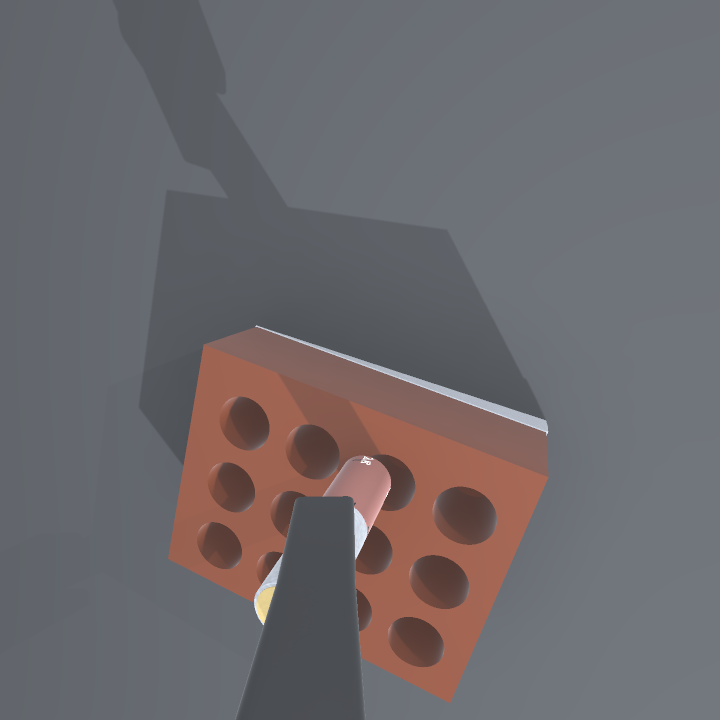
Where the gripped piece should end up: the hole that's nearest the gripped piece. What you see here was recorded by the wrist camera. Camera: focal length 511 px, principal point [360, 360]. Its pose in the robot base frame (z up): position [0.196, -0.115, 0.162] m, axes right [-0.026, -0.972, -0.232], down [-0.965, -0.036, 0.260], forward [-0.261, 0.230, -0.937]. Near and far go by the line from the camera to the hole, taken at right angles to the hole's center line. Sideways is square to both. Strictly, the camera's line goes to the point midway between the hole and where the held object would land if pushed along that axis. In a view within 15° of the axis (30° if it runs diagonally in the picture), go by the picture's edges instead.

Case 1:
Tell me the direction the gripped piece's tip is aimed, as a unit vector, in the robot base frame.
[0.06, -0.09, -0.99]
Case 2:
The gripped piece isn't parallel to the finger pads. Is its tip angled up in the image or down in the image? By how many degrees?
Up, 5°
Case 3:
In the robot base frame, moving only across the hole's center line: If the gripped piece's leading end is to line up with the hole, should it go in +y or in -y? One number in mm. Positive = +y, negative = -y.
-5.1
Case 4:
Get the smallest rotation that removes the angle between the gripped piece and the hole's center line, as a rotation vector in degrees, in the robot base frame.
[0, 5, 0]
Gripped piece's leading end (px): [366, 477]
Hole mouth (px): [385, 483]
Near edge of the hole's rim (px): [400, 460]
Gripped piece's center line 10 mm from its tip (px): [354, 497]
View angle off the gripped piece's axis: 36°
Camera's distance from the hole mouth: 14.5 cm
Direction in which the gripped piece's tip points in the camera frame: [0.32, -0.32, 0.89]
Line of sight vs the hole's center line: 31°
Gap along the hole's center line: 0.7 mm
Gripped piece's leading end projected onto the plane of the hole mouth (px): [367, 476]
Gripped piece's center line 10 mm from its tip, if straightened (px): [354, 494]
